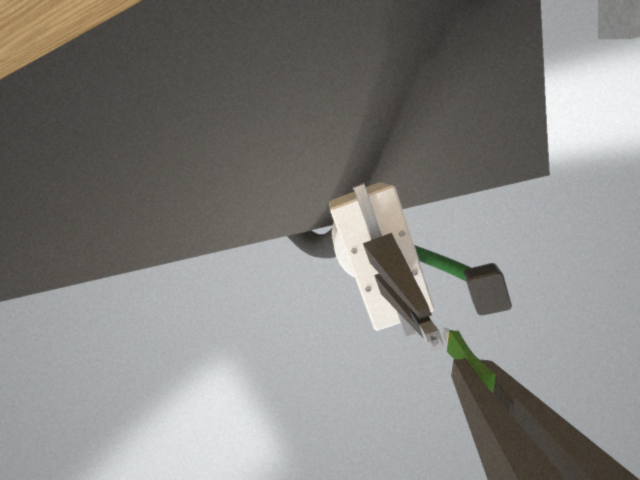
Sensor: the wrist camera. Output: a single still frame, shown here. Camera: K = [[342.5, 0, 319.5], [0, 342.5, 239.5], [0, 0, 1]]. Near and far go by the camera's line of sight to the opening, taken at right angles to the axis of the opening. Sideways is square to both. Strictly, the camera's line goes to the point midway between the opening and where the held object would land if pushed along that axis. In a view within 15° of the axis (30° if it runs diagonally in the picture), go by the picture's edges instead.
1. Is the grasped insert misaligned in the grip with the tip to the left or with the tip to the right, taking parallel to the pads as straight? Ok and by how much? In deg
1° right
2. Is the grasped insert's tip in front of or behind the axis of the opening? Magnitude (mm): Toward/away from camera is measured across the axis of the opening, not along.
2 mm in front
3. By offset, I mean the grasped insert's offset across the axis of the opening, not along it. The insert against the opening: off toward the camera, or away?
toward the camera
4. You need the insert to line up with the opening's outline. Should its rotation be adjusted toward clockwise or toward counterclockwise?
It should be adjusted toward counterclockwise.
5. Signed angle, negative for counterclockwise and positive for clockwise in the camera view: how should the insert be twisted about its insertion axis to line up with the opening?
-22°
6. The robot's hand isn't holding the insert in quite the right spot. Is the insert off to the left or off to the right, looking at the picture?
It's off to the right.
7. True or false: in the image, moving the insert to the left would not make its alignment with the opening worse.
True
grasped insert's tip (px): [445, 331]
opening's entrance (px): [435, 340]
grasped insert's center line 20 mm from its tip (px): [464, 356]
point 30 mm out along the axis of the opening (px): [463, 383]
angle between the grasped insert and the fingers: 2°
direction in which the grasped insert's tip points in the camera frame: [0.01, -0.20, 0.98]
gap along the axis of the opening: 2 mm
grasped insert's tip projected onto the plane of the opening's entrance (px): [443, 329]
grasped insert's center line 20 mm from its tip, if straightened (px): [465, 357]
